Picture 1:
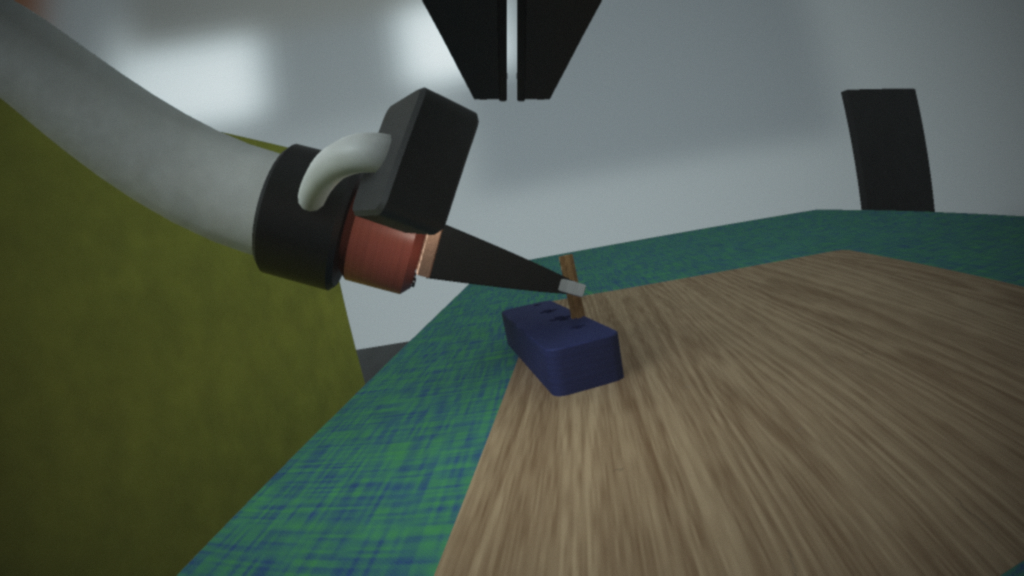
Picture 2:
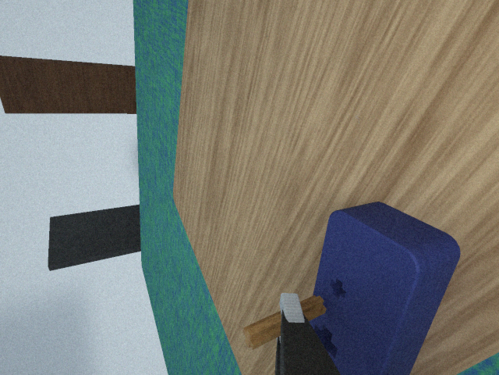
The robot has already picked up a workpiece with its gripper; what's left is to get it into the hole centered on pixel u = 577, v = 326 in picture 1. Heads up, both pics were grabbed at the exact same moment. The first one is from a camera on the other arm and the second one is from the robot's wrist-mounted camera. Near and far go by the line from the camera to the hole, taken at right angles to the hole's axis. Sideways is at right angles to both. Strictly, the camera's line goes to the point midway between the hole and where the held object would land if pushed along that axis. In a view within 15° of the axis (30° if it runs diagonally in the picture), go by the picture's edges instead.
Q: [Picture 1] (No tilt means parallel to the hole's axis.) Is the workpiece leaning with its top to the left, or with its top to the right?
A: Top to the left

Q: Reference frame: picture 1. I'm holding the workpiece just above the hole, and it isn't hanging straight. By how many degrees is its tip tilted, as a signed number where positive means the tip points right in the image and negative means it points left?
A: 2°

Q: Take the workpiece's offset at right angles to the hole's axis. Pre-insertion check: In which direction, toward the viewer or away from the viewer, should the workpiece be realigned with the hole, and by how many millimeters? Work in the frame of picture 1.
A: Toward the viewer, 13.4 mm

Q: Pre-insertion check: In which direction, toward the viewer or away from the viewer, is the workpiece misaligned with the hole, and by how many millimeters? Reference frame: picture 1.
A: Away from the viewer, 13.4 mm

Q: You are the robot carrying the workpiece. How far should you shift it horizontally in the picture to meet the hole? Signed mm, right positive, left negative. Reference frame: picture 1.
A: -1.6 mm

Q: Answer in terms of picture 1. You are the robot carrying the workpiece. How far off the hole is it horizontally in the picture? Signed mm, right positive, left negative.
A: +1.6 mm

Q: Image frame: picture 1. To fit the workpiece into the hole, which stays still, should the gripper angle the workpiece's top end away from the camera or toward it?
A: Angle the top end 3 degrees toward the camera.

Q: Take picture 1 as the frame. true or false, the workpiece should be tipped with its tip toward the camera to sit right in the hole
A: false
